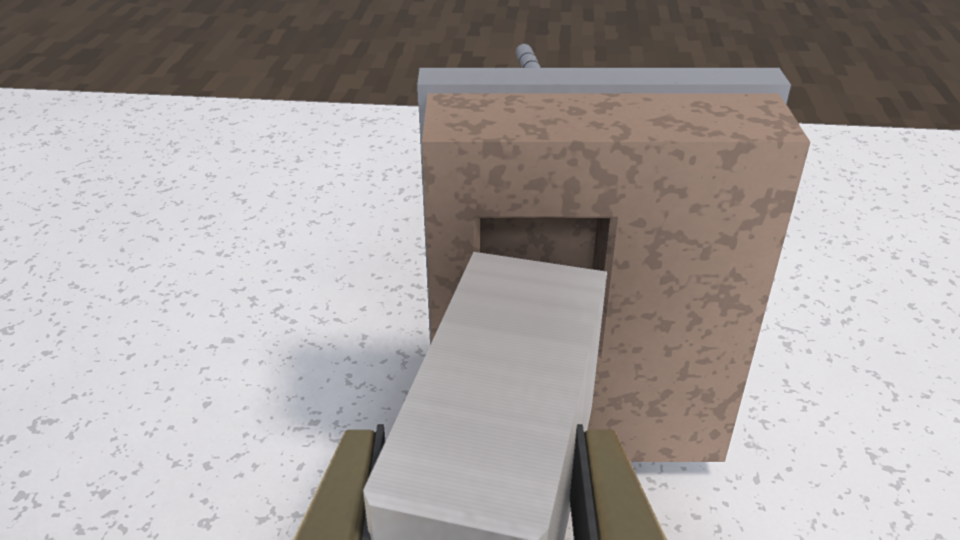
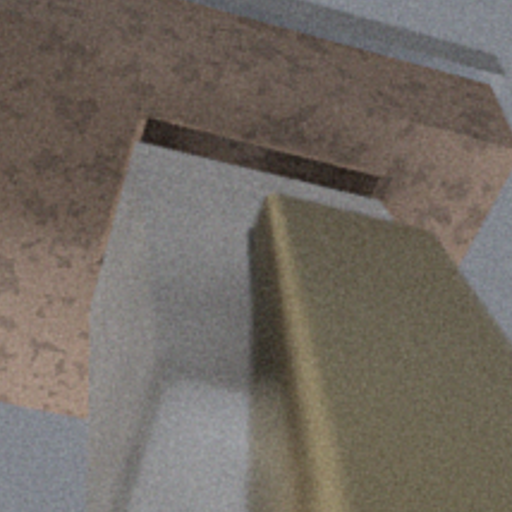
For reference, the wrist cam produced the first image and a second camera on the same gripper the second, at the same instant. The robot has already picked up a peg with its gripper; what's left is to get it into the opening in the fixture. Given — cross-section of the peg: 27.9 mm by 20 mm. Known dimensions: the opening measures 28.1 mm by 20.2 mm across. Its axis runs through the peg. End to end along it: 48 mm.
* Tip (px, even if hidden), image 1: (536, 330)
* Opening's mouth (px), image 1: (541, 292)
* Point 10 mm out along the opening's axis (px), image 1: (545, 333)
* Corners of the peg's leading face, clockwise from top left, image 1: (481, 254), (600, 272), (587, 399), (480, 379)
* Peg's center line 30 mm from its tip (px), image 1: (491, 474)
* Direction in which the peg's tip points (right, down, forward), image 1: [0.25, -0.57, 0.78]
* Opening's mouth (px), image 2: (239, 221)
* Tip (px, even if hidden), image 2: (233, 250)
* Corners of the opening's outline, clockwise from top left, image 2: (147, 121), (381, 181), (321, 309), (104, 259)
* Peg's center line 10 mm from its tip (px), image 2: (244, 289)
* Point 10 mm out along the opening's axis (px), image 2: (242, 273)
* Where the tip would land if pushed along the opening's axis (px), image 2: (231, 211)
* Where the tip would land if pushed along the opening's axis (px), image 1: (534, 299)
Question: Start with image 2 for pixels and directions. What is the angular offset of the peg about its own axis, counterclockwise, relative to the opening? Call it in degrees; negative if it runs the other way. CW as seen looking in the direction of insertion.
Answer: 0
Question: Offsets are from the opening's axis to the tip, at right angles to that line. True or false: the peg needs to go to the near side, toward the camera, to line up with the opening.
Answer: False
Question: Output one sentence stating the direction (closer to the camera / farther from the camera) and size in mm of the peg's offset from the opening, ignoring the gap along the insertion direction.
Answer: The peg is 1.6 mm closer to the camera.
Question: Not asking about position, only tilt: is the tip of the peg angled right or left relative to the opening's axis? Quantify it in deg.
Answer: Left, 6 degrees
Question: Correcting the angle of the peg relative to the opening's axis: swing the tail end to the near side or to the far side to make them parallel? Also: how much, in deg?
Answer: Far side, 13 degrees
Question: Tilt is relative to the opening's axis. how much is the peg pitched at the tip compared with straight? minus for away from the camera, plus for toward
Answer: -13°
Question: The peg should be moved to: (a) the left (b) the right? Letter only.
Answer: b
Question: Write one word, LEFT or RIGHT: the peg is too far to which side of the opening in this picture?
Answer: LEFT
